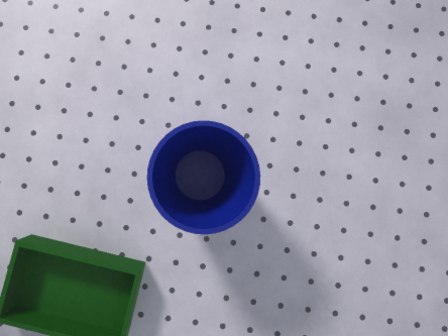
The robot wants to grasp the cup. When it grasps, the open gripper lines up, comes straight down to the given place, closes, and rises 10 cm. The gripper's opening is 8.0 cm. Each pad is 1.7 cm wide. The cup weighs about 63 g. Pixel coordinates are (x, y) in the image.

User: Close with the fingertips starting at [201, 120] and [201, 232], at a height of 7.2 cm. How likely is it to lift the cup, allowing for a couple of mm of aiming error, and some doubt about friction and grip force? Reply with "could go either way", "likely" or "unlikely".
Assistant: likely
